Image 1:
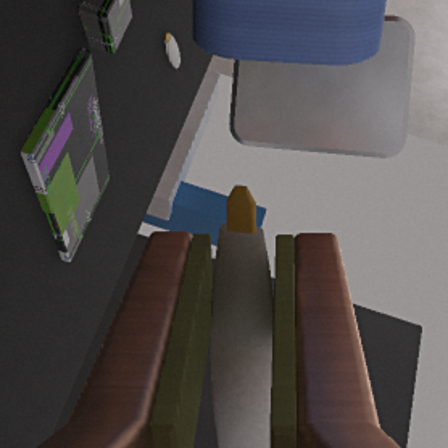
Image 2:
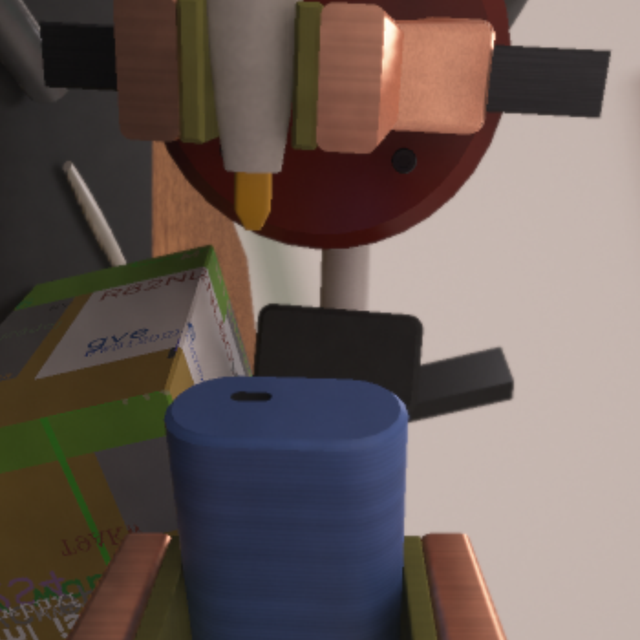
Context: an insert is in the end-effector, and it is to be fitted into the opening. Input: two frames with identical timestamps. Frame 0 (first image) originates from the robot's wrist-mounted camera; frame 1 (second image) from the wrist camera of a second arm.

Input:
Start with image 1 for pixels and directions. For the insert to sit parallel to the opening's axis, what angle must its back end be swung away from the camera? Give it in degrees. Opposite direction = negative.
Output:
+5
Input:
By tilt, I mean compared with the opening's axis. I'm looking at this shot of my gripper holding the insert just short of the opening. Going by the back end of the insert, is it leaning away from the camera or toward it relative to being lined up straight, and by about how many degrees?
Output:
Toward the camera, 5°
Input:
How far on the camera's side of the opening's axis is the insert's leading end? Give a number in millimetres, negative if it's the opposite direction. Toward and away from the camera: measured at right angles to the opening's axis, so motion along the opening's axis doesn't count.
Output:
+10.3
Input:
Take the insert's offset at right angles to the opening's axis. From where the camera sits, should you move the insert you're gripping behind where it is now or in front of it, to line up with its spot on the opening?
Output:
Behind
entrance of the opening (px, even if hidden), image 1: (256, 46)
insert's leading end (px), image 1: (240, 186)
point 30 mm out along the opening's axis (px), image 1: (248, 227)
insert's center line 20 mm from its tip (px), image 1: (243, 312)
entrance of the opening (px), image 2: (251, 396)
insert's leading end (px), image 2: (252, 229)
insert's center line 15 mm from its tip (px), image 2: (253, 84)
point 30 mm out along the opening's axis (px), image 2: (230, 96)
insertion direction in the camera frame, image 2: [0.01, 0.91, 0.42]
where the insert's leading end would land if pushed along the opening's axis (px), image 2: (259, 351)
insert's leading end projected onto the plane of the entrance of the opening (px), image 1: (244, 82)
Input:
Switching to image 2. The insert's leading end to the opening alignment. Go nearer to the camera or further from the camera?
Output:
nearer
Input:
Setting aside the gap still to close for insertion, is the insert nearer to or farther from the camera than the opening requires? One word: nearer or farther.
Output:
farther
